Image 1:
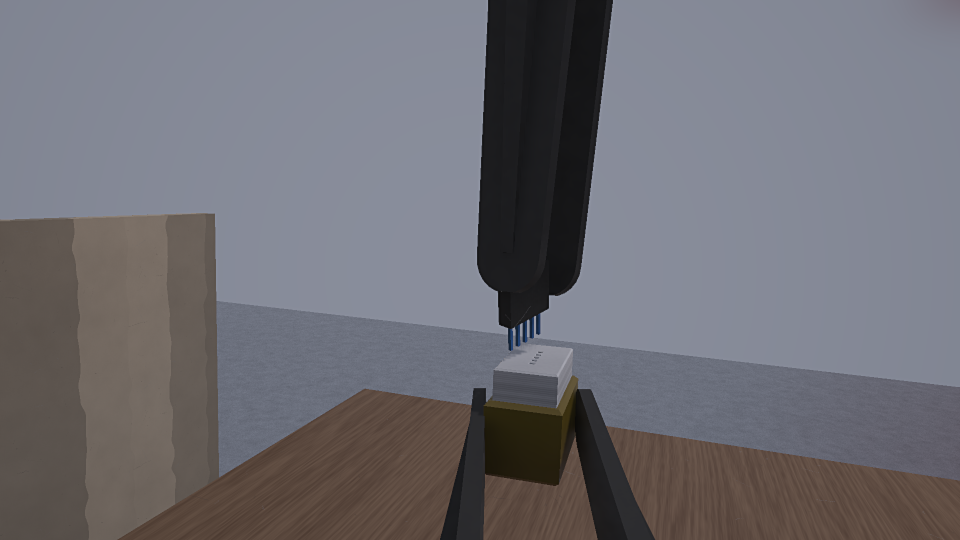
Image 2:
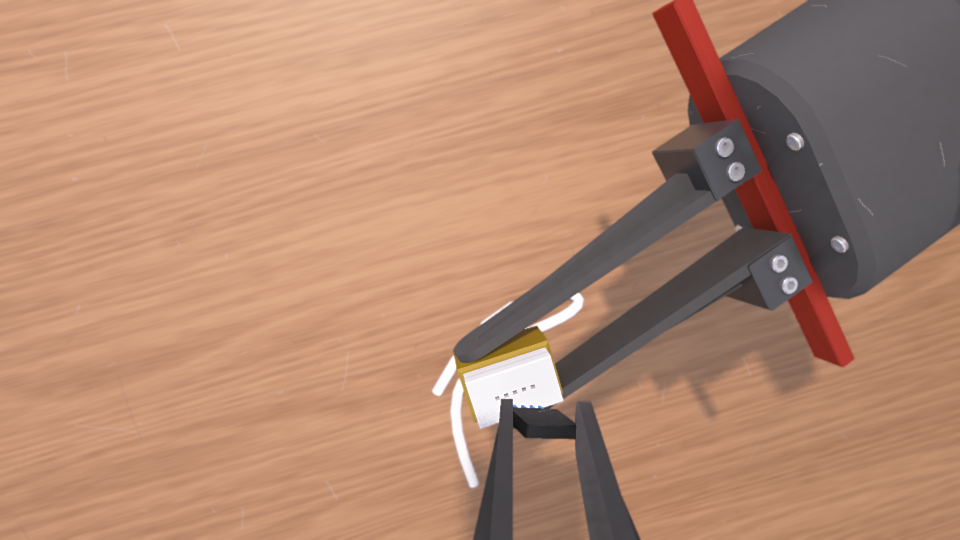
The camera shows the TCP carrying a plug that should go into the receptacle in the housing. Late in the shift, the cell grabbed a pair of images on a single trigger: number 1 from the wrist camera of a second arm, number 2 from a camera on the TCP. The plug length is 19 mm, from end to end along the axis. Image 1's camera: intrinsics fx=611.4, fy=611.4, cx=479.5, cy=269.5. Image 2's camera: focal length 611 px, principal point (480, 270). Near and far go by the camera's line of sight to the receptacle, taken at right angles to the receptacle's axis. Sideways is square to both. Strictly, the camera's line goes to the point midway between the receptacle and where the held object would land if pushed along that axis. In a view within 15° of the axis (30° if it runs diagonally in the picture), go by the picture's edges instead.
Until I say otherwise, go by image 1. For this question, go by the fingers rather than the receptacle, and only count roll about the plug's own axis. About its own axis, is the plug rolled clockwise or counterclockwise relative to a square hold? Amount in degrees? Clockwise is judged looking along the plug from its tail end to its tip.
clockwise, 8°

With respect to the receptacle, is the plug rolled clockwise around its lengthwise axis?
yes

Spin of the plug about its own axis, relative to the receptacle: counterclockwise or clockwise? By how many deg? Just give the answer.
clockwise, 27°

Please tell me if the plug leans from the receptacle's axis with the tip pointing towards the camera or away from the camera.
away

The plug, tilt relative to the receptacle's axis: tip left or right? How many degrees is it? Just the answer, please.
right, 3°
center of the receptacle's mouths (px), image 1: (536, 357)
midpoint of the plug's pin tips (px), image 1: (524, 341)
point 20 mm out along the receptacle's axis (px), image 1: (539, 271)
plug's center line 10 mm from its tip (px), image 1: (524, 301)
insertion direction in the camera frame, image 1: [-0.03, 0.99, 0.13]
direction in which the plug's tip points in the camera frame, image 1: [0.04, 0.94, 0.35]
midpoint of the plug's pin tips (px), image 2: (522, 406)
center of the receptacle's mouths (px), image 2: (515, 392)
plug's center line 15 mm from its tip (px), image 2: (546, 426)
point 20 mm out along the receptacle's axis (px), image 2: (529, 425)
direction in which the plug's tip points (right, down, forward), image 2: [-0.33, -0.13, 0.94]
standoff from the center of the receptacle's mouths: 4 mm
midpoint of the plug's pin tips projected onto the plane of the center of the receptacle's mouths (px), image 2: (519, 400)
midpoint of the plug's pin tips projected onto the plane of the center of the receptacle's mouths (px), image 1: (524, 356)

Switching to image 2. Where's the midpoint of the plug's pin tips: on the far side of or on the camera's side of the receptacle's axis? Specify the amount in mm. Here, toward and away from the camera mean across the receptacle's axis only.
far side, 3 mm

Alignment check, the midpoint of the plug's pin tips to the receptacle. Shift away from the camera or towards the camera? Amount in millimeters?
towards, 3 mm
